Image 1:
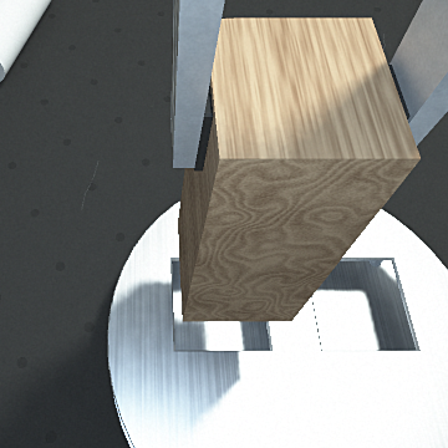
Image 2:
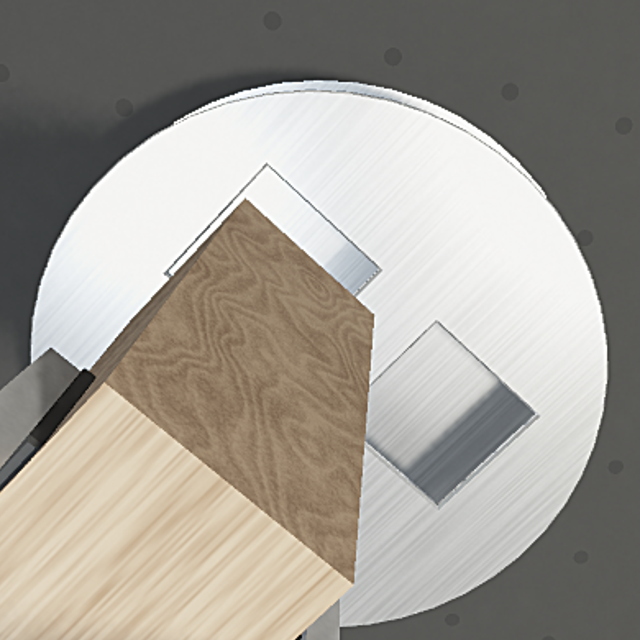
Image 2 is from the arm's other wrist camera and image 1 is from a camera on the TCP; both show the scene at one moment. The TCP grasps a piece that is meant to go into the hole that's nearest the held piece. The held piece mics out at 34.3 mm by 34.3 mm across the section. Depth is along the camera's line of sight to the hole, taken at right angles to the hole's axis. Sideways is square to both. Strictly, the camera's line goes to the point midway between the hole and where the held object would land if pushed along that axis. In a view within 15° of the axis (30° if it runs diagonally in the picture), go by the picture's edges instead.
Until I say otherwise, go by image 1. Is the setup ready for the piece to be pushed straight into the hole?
Yes. It's lined up and straight, so slide it straight in.
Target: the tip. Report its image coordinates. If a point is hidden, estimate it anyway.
(231, 269)
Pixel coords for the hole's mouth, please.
(219, 302)
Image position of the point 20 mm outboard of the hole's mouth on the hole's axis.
(226, 283)
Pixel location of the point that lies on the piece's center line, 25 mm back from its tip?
(243, 237)
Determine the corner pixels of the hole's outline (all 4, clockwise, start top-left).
(171, 258), (258, 258), (271, 349), (175, 349)
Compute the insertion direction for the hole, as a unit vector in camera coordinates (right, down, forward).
[0.00, 0.57, 0.82]
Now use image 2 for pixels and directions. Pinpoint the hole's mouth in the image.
(273, 271)
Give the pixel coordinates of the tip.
(253, 316)
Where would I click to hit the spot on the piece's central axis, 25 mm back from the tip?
(233, 361)
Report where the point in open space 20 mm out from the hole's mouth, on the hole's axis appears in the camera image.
(261, 297)
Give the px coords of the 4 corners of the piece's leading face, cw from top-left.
(245, 197), (374, 314), (260, 427), (131, 319)
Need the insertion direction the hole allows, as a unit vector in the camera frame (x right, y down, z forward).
[-0.03, -0.31, 0.95]
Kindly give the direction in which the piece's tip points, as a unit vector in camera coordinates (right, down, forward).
[-0.03, -0.31, 0.95]
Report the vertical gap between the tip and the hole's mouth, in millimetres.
34
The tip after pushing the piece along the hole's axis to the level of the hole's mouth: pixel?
(273, 271)
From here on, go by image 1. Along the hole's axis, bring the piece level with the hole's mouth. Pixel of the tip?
(219, 301)
